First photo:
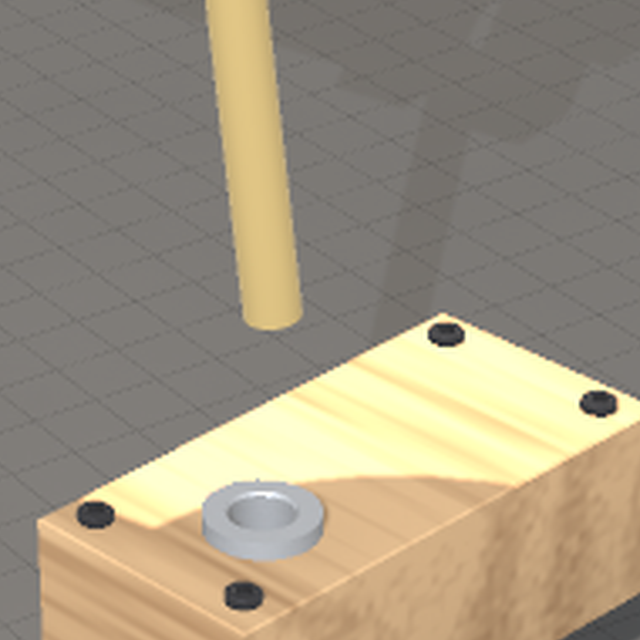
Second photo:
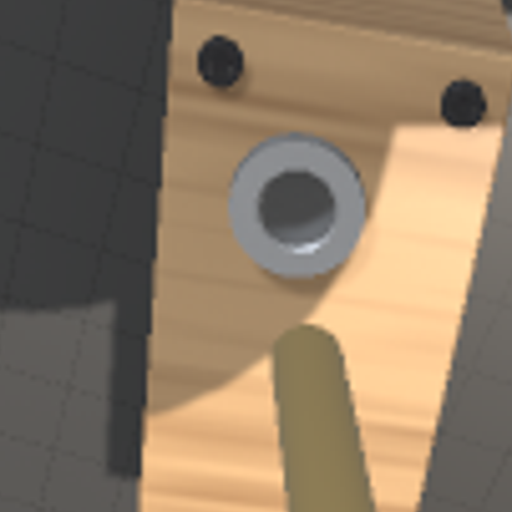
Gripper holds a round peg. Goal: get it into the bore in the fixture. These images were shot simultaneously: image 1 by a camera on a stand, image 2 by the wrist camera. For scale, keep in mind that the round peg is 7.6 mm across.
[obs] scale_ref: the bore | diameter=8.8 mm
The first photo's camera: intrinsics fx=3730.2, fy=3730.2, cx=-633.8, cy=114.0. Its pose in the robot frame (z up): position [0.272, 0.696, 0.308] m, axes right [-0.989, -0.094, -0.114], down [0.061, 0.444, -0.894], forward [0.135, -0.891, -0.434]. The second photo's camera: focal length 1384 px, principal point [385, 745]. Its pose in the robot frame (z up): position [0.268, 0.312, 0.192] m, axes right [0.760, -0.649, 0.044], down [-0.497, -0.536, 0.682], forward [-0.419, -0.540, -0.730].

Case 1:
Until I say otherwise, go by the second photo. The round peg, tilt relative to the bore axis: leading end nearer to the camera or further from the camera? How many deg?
4 degrees further
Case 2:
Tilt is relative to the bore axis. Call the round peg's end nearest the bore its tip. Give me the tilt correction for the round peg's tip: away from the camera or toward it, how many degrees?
Toward the camera, 4°
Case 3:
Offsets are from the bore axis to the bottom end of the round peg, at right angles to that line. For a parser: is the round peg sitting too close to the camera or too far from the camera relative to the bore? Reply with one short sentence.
It is too far from the camera.
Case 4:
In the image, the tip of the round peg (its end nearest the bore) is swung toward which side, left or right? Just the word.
left
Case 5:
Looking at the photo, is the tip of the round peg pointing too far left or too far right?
It's pointing too far left.
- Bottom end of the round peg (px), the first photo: [273, 315]
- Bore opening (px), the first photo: [261, 510]
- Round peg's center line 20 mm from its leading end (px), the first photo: [257, 180]
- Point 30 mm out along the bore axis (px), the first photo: [259, 314]
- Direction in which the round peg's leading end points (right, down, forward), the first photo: [0.20, 0.88, 0.42]
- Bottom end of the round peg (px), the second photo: [306, 359]
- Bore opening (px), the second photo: [297, 211]
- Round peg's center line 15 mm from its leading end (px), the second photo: [317, 426]
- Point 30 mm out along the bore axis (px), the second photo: [296, 331]
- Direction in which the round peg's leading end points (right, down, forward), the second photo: [-0.11, -0.63, 0.76]
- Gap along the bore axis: 27.6 mm
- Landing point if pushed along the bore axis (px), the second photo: [306, 247]
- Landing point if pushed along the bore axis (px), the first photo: [274, 494]
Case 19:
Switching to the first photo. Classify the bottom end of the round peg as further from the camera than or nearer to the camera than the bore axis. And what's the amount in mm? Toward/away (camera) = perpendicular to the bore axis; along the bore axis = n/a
4.0 mm further
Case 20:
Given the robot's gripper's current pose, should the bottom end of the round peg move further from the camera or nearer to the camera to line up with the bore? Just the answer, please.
Nearer
